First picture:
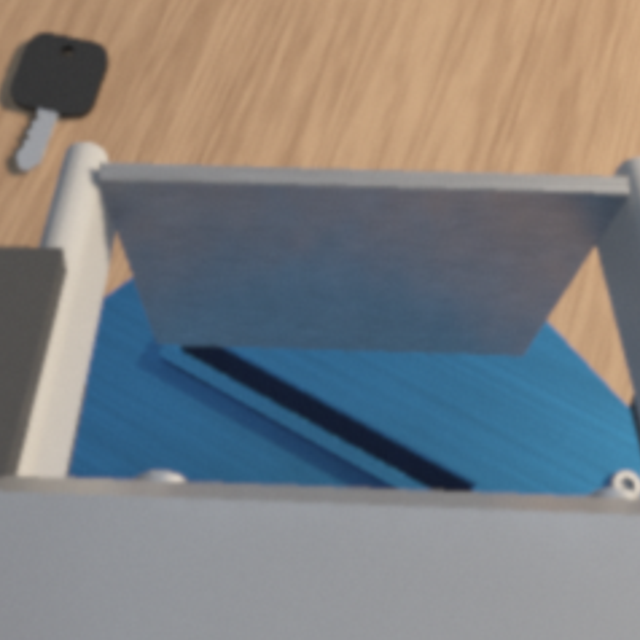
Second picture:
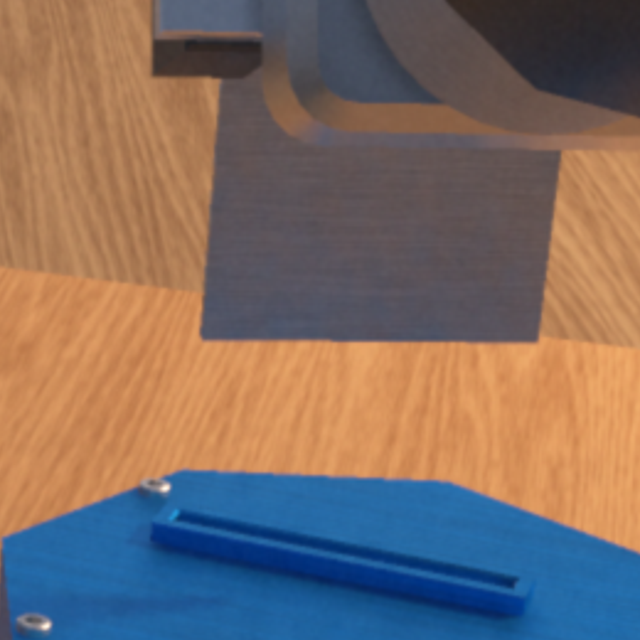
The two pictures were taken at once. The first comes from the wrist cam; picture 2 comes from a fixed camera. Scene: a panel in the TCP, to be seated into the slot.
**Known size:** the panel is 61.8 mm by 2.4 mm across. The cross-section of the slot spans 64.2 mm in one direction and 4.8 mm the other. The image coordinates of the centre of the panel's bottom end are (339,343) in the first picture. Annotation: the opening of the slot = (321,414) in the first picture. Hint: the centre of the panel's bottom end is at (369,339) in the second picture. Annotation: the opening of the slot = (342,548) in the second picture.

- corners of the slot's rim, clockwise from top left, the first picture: (190,329), (473,484), (463,506), (178,348)
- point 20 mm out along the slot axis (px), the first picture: (325,389)
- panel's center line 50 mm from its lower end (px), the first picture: (354,232)
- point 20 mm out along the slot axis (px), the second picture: (353,447)
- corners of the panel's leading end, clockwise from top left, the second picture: (200,336), (533,339), (536,343), (203,340)
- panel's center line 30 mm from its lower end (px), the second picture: (385,180)
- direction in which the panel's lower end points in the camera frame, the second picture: [-0.06, 0.92, 0.38]
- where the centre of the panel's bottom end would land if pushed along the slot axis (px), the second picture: (346,541)
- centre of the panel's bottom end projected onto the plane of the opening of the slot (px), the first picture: (329,399)
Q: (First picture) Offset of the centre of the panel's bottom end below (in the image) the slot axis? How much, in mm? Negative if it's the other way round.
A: -3
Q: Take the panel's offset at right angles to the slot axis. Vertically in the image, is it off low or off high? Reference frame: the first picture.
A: High
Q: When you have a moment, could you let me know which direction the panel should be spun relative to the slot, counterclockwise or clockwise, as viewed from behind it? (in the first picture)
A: Clockwise
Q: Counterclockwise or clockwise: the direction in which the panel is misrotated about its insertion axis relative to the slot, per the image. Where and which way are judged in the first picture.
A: counterclockwise
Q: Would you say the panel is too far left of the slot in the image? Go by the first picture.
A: No
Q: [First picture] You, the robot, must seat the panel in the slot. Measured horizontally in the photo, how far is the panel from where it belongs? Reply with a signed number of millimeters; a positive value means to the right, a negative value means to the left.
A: +2 mm
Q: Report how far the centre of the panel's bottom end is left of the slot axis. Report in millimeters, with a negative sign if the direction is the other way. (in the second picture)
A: -1
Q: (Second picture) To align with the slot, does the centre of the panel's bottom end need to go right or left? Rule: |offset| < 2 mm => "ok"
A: ok
